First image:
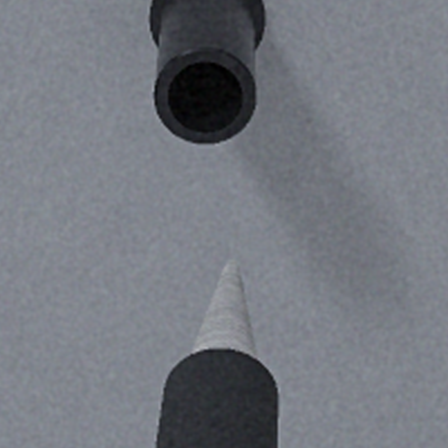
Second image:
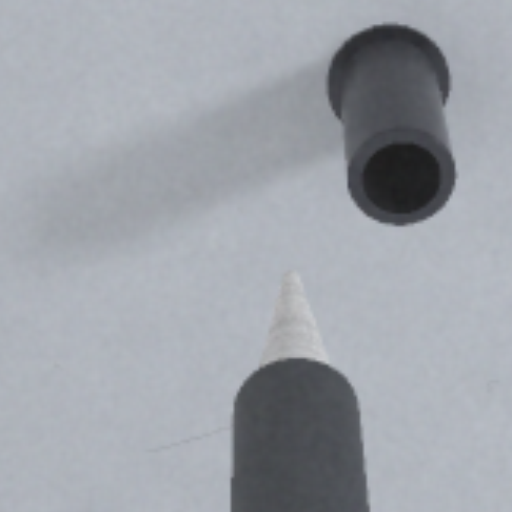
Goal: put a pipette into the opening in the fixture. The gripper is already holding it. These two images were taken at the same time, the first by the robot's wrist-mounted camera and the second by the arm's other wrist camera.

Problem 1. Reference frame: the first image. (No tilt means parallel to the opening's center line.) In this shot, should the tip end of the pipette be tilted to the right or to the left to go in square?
It should be tilted to the left.

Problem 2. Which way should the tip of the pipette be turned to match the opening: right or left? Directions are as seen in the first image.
Left

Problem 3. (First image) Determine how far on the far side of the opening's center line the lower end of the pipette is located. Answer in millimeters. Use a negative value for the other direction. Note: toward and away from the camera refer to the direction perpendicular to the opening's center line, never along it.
15

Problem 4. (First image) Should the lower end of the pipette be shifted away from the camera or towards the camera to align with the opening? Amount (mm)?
15 mm towards
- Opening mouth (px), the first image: (205, 97)
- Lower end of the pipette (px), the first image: (231, 267)
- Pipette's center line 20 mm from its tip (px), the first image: (225, 341)
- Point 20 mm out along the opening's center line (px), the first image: (203, 154)
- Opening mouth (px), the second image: (401, 178)
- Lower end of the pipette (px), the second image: (291, 278)
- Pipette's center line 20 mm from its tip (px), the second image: (294, 354)
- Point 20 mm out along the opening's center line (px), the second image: (411, 246)
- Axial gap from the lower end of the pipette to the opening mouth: 24 mm
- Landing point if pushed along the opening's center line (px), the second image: (290, 194)
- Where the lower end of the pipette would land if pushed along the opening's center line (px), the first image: (231, 192)

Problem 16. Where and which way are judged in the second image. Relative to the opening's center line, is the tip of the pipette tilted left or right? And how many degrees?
1° left

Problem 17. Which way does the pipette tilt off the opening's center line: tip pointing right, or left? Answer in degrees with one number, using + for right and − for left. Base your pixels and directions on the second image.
-1
